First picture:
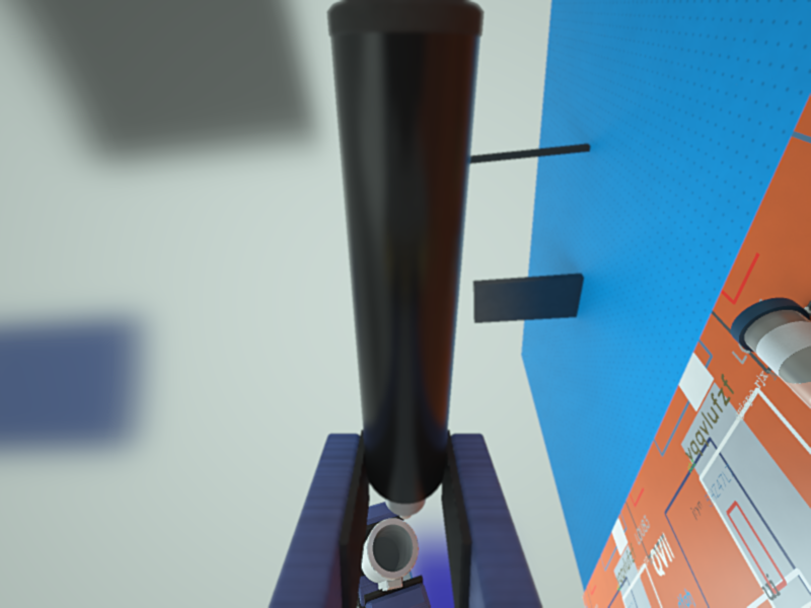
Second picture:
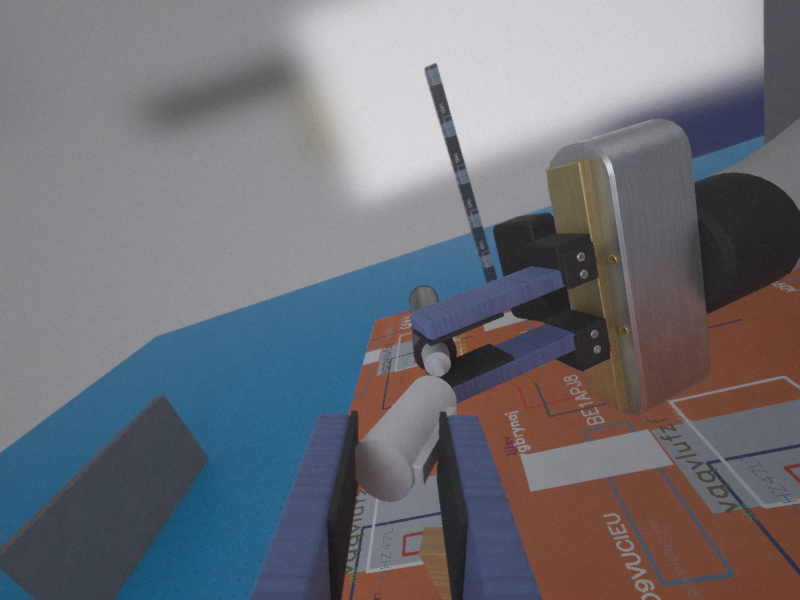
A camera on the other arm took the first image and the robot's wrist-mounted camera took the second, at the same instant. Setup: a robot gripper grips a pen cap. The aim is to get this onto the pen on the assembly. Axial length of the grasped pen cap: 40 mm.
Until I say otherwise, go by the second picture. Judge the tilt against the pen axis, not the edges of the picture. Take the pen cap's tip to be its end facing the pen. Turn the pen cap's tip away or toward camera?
toward
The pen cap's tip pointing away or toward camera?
away
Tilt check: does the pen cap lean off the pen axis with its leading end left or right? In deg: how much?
right, 22°
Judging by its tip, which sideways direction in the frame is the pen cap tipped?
Right
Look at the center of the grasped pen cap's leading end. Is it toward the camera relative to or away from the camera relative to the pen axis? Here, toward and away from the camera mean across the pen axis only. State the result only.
toward
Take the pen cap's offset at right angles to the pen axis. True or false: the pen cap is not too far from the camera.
True
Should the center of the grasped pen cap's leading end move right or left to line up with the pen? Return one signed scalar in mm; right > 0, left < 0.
4
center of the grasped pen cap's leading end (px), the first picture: [392, 547]
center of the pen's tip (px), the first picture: [405, 512]
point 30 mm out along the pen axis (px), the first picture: [405, 567]
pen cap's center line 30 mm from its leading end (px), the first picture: [383, 555]
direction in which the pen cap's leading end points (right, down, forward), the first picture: [0.14, -0.60, -0.79]
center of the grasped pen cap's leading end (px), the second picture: [432, 398]
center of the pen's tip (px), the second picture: [439, 372]
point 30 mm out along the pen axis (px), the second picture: [448, 413]
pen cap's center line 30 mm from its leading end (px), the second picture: [396, 448]
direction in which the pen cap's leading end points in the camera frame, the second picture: [0.40, -0.21, 0.89]
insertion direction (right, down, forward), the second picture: [0.00, -0.26, 0.96]
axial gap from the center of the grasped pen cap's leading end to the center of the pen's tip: 25 mm
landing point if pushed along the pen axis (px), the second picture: [427, 366]
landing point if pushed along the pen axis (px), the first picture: [391, 499]
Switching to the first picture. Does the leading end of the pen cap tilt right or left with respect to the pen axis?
right
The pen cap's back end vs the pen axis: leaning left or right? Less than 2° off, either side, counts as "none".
left
